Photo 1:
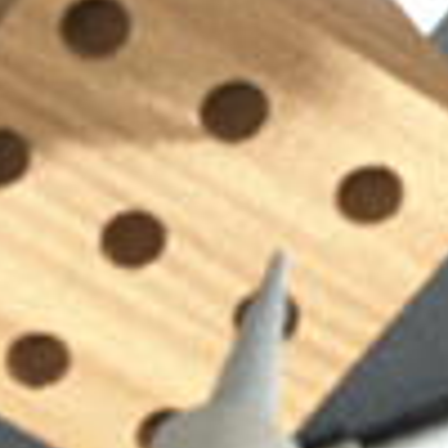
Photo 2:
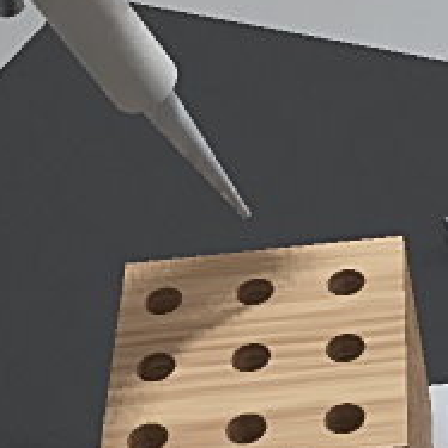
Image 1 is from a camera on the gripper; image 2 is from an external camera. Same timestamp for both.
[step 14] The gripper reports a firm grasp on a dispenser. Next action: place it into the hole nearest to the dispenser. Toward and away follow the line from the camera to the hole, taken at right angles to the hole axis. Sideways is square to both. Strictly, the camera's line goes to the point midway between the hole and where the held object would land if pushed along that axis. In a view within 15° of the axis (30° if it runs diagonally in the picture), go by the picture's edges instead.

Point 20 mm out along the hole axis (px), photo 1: (265, 175)
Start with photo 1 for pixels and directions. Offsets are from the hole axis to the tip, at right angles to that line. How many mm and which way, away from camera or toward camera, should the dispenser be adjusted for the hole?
5.7 mm toward the camera.
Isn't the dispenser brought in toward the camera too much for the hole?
No
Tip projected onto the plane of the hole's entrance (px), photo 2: (268, 304)
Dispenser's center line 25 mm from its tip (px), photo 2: (197, 152)
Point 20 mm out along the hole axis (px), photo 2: (240, 232)
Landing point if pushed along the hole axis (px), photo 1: (232, 154)
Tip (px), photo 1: (280, 256)
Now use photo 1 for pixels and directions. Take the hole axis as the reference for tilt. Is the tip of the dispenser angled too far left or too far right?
Too far right
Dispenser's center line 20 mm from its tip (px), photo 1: (260, 332)
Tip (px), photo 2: (246, 215)
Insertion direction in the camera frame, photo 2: [0.07, 0.74, 0.67]
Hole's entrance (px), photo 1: (234, 112)
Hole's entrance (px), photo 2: (254, 291)
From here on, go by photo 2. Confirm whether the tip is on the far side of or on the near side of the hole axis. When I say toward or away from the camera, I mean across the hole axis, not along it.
Near side
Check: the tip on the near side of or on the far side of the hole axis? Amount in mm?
Near side, 5.8 mm
